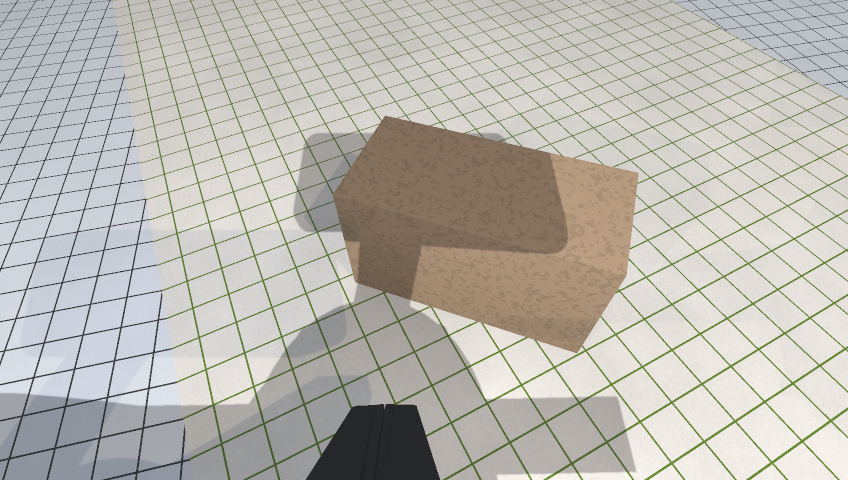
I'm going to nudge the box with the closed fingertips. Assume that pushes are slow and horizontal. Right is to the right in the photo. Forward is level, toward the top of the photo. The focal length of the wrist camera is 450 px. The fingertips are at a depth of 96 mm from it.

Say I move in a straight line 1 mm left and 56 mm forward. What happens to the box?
It slides, and turns clockwise by about 15° (seen from above).

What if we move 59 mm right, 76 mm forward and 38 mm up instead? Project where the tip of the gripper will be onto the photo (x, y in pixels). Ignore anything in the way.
(628, 48)

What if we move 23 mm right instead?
(492, 412)
